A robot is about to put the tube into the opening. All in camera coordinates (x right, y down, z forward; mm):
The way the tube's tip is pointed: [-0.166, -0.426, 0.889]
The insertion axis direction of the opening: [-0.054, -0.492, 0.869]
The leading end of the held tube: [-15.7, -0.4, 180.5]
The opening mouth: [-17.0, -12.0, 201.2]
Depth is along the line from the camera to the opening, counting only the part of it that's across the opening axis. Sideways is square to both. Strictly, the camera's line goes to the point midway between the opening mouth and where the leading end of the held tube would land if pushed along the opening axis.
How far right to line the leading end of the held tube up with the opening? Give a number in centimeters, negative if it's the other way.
-0.01

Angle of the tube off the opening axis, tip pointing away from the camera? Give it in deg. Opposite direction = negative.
4

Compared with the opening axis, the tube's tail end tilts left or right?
Right

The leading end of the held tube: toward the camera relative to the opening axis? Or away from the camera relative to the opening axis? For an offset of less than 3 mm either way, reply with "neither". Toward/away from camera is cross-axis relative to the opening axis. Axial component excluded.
neither
